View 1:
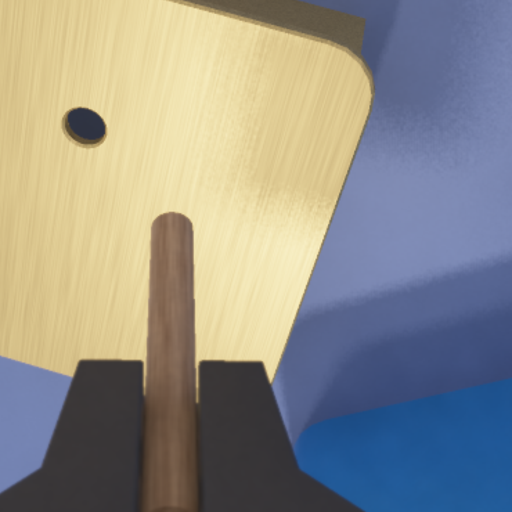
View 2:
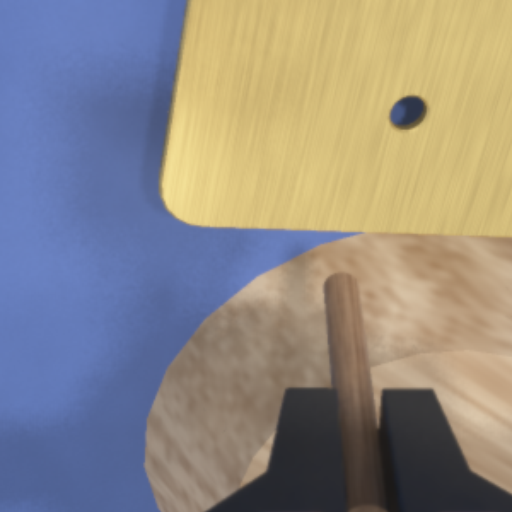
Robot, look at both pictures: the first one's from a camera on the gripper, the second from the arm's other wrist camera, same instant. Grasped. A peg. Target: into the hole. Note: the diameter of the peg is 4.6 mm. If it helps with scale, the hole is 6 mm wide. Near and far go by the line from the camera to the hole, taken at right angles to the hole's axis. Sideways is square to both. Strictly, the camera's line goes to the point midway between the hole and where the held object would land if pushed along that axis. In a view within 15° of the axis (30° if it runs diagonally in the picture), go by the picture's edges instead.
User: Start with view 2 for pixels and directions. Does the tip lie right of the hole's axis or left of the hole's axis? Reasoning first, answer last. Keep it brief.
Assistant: Tip at (341, 286), hole at (409, 114)
Gap along the axis ≈ 30.1 mm
Pushed straight in, it lands at (287, 167)
Its miss has a component of 131.8 px left
Scale that way ≈ 6.47 px/mm
Offset = 131.8 / 6.47 = 20.4 mm
So: Left

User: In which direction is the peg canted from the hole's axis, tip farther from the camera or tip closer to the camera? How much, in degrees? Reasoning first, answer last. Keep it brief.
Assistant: Tip at (341, 286)
30 mm back along its center line: (360, 461)
If it were straight, that would be at (419, 461)
The difference has a component of 23.1 px closer to the camera
At about 6.46 px/mm, that's 23.1 / 6.46 = 3.6 mm
Its back end leans asin(3.6 / 30) = 7° that way, so its tip points farther from the camera
So: Farther, 7°

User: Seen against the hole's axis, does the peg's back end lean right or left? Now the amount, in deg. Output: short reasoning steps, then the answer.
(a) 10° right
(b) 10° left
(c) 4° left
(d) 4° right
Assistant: Tip at (341, 286)
30 mm back along its center line: (360, 461)
If it were straight, that would be at (419, 461)
The difference has a component of 49.7 px left
At about 9.52 px/mm, that's 49.7 / 9.52 = 5.2 mm
Its back end leans asin(5.2 / 30) = 10° that way, so its tip points right
So: b
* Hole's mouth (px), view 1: (84, 127)
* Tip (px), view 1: (172, 228)
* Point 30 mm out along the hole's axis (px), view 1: (10, 256)
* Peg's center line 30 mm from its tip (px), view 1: (170, 446)
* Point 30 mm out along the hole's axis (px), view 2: (485, 222)
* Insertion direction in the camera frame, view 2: [-0.22, -0.48, 0.85]
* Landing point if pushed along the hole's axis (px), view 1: (220, 97)
